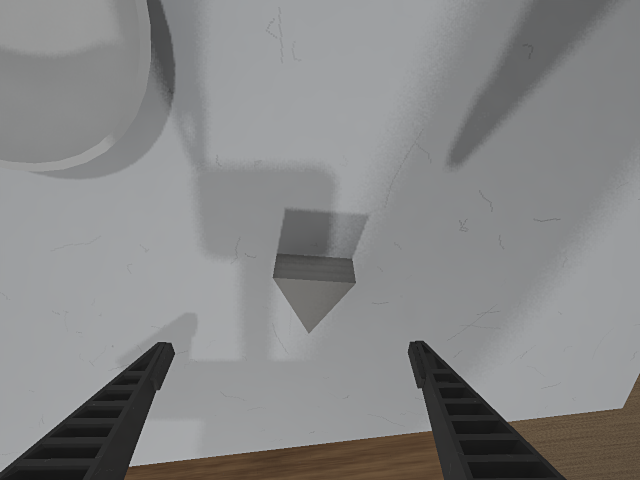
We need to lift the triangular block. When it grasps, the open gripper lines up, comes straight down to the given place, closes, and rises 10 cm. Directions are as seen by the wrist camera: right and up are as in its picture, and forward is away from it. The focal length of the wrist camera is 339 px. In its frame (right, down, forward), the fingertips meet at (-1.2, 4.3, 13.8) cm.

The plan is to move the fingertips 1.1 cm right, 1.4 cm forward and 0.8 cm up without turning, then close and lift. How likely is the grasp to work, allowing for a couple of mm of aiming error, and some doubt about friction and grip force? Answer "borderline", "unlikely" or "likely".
unlikely

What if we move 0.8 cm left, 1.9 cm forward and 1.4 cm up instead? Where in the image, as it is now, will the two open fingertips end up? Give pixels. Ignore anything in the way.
(174, 305) and (380, 304)

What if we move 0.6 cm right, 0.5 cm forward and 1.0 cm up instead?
(193, 320) and (419, 319)
